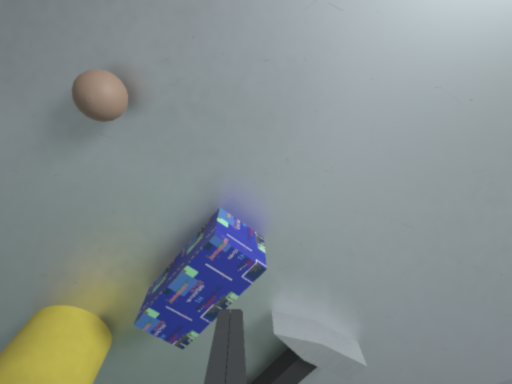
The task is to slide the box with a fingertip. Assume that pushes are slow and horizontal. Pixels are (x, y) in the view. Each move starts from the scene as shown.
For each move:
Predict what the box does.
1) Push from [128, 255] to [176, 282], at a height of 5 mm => It slides, and turns counterclockwise by about 20° (seen from above).
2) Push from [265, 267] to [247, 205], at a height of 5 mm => It slides, and turns counterclockwise by about 20° (seen from above).
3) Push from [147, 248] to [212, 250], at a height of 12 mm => It slides, and turns clockwise by about 25° (seen from above).
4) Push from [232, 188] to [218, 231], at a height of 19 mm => It slides along with almost no turn.
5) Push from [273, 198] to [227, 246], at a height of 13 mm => It slides along with almost no turn.
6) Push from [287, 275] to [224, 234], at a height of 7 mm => It slides, and turns counterclockwise by about 30° (seen from above).
